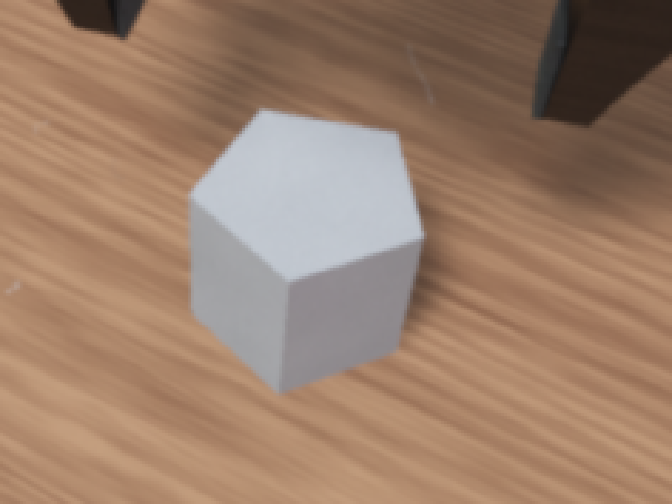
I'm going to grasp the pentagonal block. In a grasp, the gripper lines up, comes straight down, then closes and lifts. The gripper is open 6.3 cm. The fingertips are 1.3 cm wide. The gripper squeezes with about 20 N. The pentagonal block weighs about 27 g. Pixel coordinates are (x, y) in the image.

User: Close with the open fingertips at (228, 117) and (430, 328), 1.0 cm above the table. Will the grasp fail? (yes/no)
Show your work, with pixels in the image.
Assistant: Way in: clear.
The fingers overlap it by 2.2 cm from their tips.
Width at the pads: 3.5 cm
Once gripped, the pads press on it head-on.
Weight: about 27 g
Center of mass: (305, 251), 1.1 cm horizontally from the middle of where it's gripped
The pads can hold that.
Answer: no
